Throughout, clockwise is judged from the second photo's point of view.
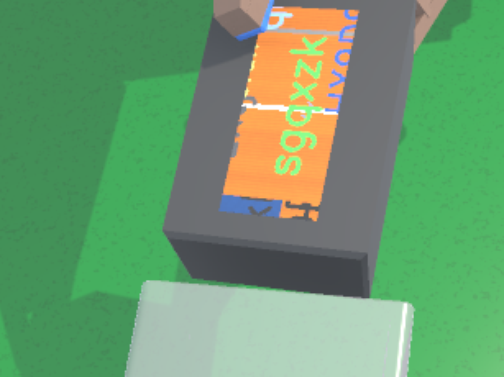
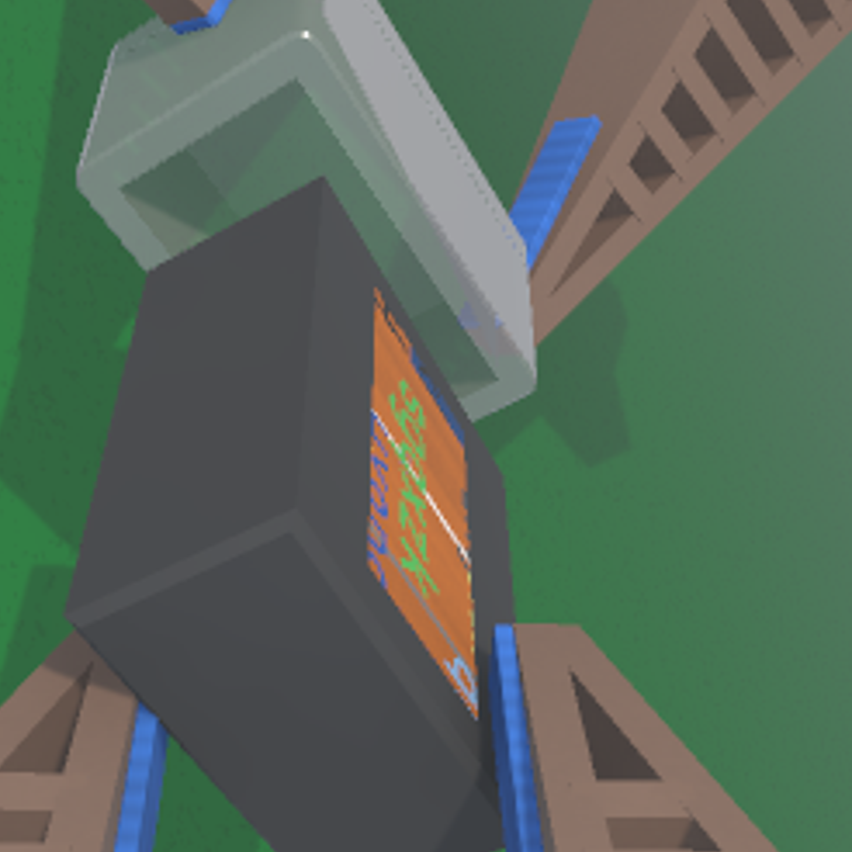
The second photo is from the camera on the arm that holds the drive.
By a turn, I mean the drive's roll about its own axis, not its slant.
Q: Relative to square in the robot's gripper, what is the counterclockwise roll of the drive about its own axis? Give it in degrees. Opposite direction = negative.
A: 31
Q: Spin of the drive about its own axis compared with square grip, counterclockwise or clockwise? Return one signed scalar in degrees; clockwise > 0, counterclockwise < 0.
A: -31
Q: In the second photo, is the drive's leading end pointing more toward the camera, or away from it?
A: away
